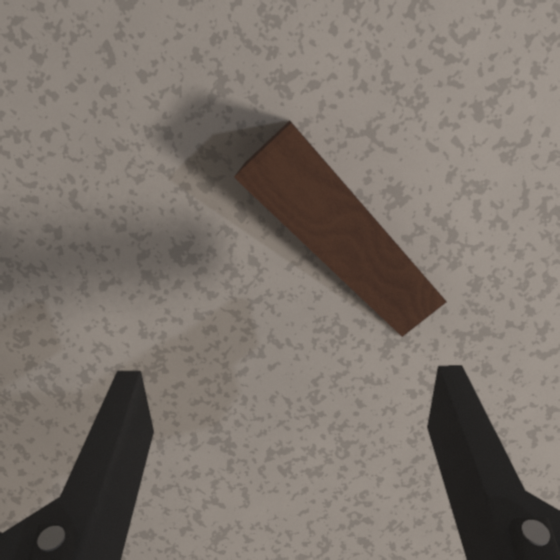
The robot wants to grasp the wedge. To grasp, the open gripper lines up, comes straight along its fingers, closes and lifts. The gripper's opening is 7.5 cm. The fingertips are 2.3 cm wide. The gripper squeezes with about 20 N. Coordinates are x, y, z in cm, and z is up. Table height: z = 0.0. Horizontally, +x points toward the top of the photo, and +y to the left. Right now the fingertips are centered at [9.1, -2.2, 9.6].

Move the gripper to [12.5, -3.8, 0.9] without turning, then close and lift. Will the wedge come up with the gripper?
Yes.

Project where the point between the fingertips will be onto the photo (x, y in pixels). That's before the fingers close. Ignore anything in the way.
[328, 213]

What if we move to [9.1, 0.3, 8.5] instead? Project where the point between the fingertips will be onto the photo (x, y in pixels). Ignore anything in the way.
[203, 380]

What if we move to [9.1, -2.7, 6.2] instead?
[305, 346]

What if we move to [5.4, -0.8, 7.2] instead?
[248, 461]

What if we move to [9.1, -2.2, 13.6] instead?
[291, 507]
